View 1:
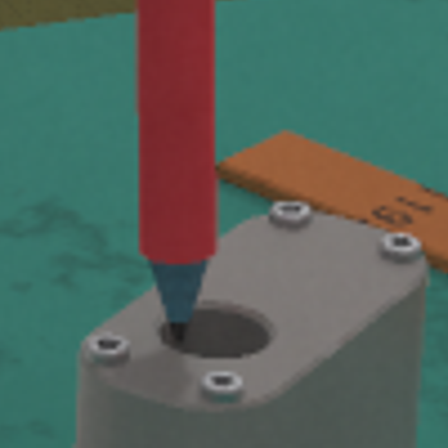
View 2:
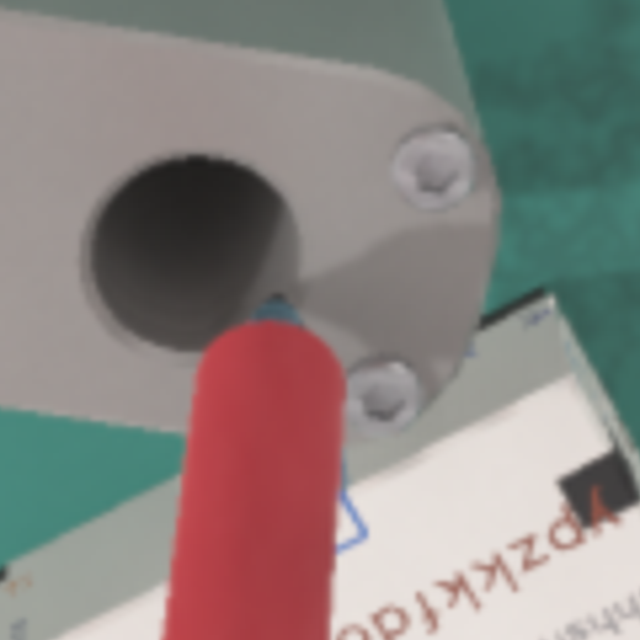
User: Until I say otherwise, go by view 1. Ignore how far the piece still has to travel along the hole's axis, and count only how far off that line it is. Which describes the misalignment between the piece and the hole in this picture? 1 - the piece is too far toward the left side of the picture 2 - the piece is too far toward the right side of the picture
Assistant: 1

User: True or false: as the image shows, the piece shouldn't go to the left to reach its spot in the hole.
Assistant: True

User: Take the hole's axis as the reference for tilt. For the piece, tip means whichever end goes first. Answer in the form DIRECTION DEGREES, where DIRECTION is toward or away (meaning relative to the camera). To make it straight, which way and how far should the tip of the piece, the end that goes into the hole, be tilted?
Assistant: away 7

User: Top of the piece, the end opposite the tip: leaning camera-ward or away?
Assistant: Away

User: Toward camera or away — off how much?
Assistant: 4.3 mm toward the camera.

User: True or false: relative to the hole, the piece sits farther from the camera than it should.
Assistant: False

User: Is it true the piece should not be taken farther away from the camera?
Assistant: No

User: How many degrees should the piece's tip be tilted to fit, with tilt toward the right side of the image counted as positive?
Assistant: -3°

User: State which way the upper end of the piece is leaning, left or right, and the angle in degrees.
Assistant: Left, 3 degrees
